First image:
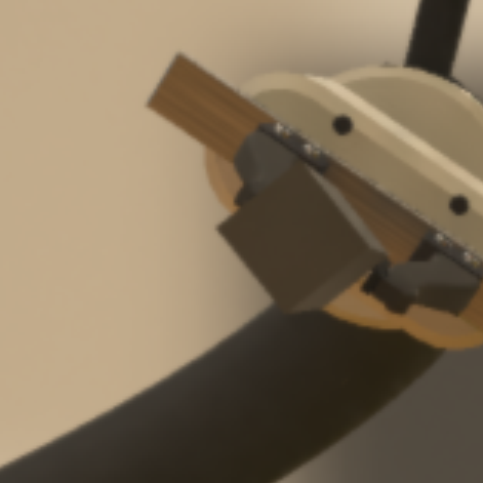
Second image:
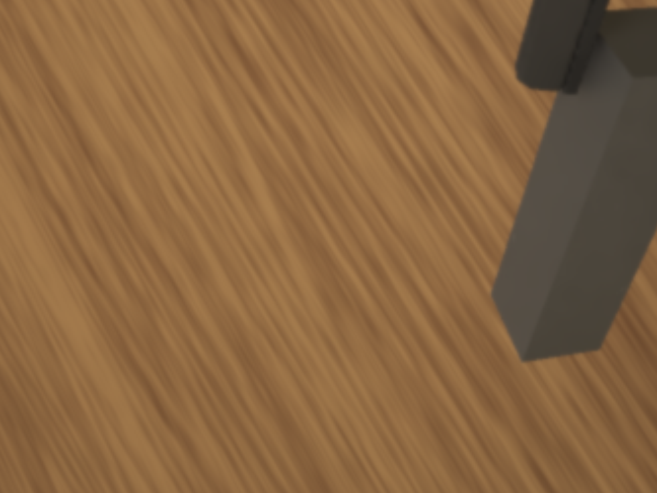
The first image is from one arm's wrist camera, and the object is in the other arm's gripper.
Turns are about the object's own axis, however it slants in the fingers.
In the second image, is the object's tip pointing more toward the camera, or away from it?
away
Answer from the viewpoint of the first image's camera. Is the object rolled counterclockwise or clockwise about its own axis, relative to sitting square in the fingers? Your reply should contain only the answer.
clockwise
